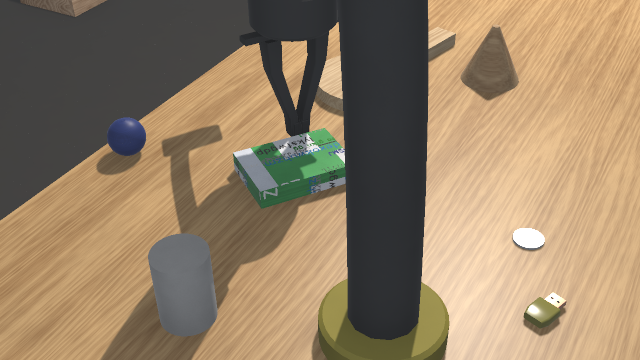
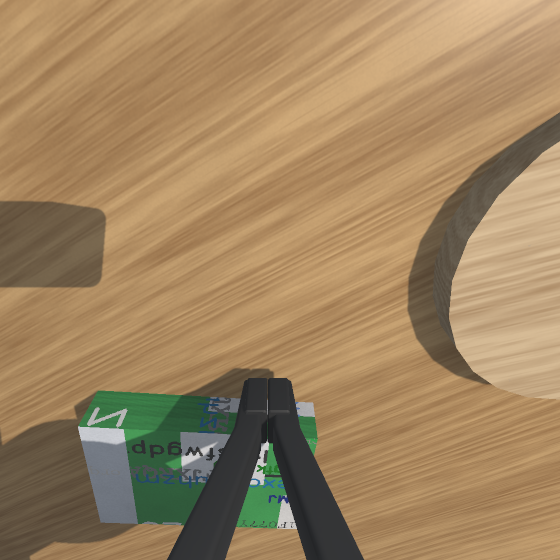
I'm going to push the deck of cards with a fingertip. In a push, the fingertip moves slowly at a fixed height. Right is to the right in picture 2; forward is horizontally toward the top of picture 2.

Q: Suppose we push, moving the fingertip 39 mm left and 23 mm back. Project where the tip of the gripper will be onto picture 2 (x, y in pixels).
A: [175, 435]

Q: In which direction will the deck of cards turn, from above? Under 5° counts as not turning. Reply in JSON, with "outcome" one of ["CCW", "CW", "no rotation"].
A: {"outcome": "CCW"}

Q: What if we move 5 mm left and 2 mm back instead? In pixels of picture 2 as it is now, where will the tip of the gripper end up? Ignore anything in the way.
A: [254, 397]
